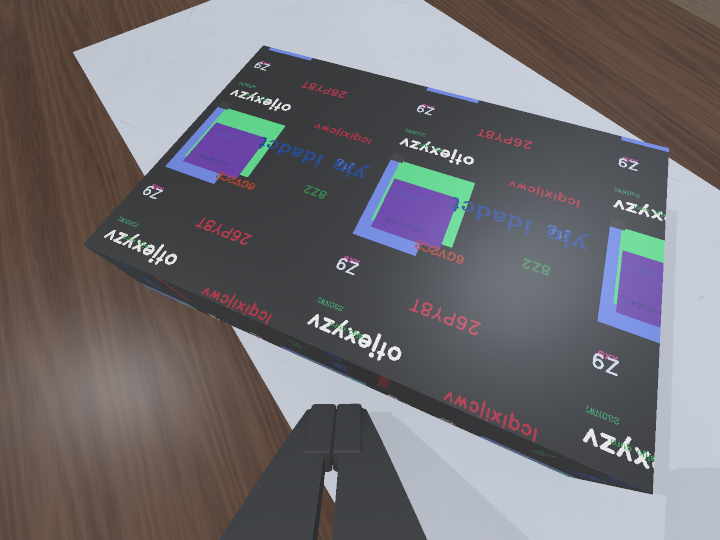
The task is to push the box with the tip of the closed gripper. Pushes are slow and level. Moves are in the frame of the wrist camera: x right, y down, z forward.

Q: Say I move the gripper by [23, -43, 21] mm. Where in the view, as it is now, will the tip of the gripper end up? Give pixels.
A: [401, 277]

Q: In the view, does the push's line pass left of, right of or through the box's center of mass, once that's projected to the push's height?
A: Right of it

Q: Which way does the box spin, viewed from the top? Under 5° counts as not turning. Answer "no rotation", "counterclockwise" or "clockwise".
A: counterclockwise

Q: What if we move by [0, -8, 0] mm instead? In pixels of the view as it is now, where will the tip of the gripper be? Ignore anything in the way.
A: [337, 388]
